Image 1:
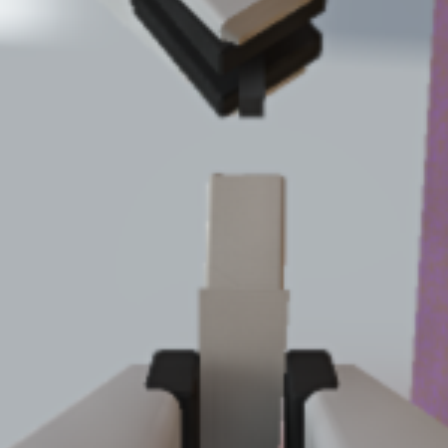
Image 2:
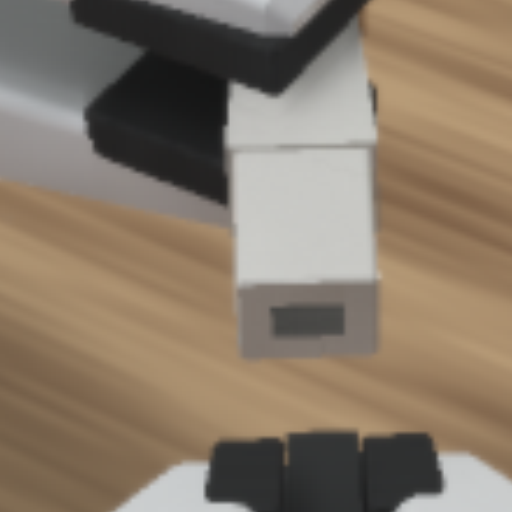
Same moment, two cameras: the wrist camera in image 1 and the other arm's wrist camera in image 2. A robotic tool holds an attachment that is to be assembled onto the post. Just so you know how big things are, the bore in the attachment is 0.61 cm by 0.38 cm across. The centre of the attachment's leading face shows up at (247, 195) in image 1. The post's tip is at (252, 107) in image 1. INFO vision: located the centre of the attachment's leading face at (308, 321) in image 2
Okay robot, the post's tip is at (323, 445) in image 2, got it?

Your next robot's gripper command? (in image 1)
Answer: Shift the attachment 0.7 mm to the right and 0.9 mm further from the camera. Then slide it straight on.
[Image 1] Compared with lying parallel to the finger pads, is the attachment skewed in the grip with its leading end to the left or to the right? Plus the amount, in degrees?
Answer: right, 1°
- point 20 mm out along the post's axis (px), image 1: (252, 245)
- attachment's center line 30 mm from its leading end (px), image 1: (241, 418)
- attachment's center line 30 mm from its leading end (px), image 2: (299, 87)
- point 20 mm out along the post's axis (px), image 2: (317, 272)
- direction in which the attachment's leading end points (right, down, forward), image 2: [0.06, 0.73, -0.68]
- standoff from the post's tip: 13.4 mm
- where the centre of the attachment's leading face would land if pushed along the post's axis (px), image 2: (311, 439)
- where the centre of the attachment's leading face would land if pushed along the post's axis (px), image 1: (246, 104)
